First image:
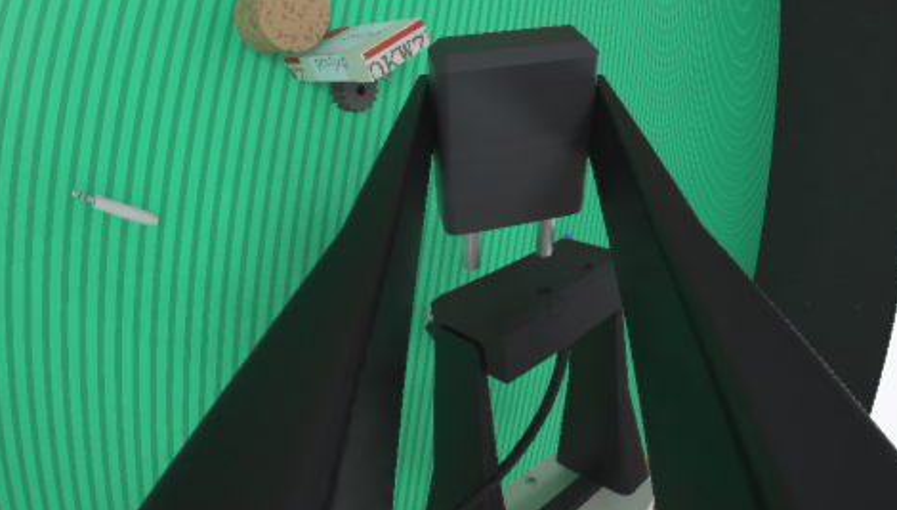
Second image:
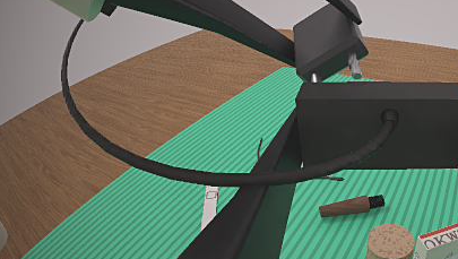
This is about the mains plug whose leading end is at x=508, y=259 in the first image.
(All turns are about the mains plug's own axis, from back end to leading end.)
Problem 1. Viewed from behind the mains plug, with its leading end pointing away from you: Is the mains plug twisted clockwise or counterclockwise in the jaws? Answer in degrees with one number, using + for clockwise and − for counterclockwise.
-15
